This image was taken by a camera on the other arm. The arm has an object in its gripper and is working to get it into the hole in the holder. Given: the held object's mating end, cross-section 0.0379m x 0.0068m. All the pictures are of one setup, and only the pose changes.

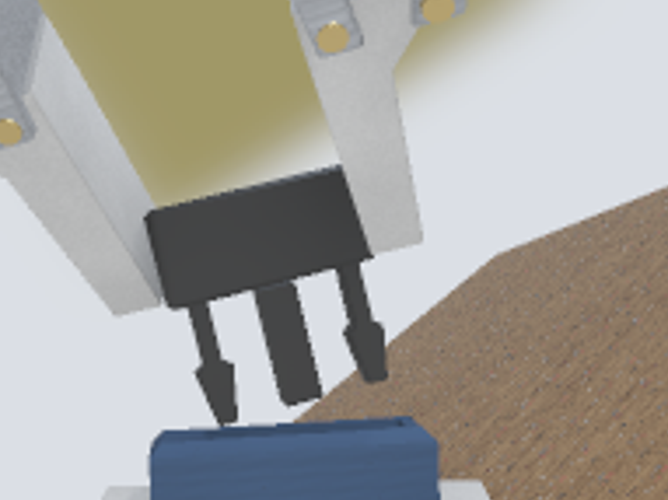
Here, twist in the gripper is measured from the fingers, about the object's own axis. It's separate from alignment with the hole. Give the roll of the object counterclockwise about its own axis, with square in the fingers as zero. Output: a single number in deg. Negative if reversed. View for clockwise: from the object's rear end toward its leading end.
19

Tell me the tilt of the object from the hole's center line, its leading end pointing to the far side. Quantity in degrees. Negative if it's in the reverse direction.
1

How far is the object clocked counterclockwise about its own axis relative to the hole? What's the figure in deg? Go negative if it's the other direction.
4

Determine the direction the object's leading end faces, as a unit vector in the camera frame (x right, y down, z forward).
[0.24, 0.97, 0.05]

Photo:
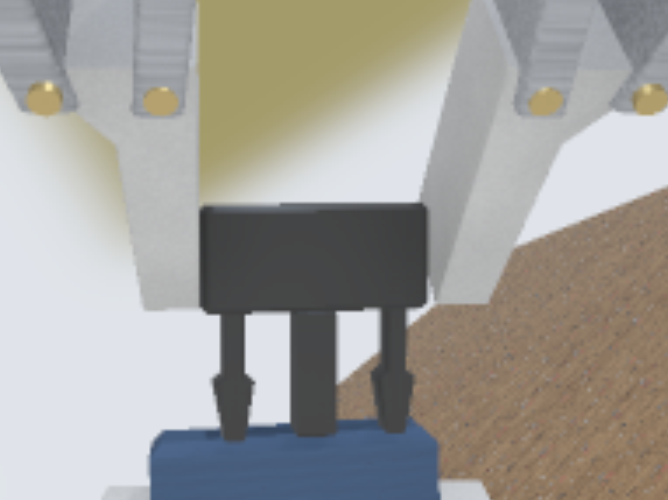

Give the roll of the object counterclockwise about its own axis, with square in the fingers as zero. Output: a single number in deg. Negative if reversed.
4

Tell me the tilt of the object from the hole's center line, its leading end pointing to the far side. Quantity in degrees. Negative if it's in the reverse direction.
4

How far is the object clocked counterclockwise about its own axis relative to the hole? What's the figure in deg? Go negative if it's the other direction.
4

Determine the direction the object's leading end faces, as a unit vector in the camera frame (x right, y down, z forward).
[0.01, 0.99, 0.11]

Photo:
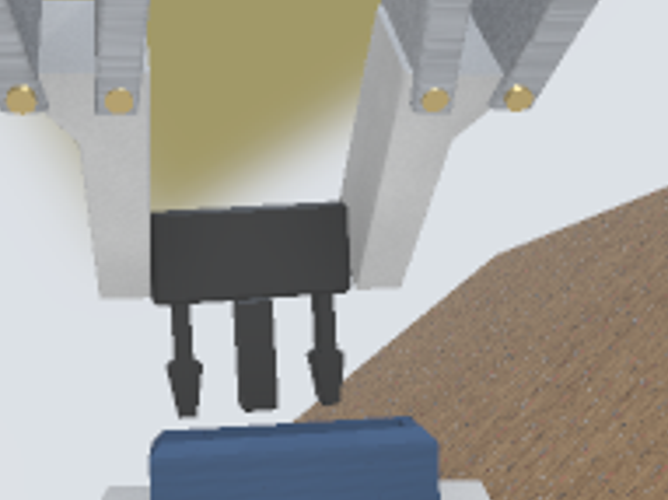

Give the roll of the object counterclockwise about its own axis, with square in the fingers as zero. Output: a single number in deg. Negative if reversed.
0

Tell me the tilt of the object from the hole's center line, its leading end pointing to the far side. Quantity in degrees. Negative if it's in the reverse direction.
1

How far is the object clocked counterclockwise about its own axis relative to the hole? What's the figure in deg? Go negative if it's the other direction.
4

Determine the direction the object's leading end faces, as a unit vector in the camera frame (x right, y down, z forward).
[0.06, 1.00, 0.05]

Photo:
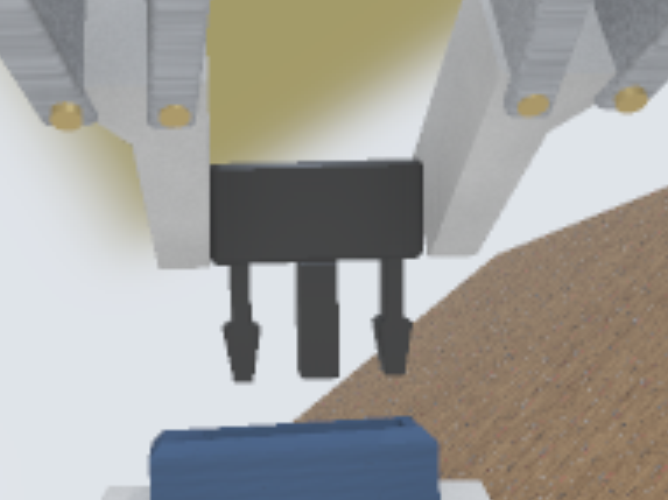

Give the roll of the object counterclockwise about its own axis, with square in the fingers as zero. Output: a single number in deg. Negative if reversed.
0

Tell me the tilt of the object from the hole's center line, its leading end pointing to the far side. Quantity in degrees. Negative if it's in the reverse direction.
5

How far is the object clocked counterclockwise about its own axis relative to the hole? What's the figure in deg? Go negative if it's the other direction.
0

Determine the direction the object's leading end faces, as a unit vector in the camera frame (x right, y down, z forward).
[0.02, 0.99, 0.13]

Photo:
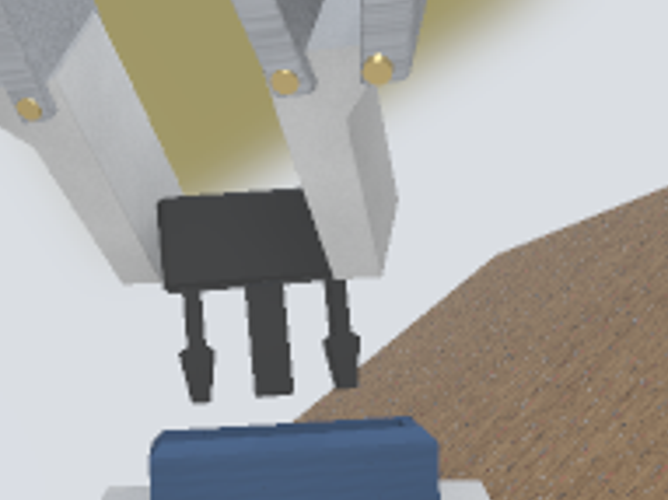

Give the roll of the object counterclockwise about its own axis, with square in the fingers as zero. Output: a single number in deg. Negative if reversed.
28

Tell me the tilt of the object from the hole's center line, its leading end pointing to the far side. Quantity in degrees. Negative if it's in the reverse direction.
-9

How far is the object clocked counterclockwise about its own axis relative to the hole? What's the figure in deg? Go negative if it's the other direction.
2

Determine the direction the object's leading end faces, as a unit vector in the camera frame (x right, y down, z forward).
[0.10, 0.99, -0.12]
